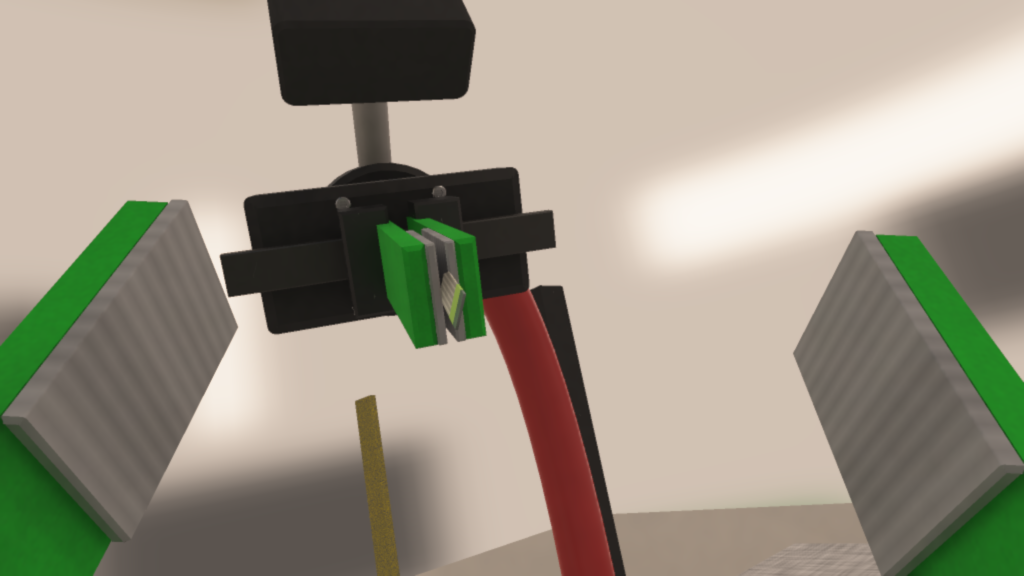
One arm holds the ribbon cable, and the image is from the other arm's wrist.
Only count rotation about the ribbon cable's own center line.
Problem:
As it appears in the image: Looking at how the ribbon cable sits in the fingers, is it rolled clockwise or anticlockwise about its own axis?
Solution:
Clockwise
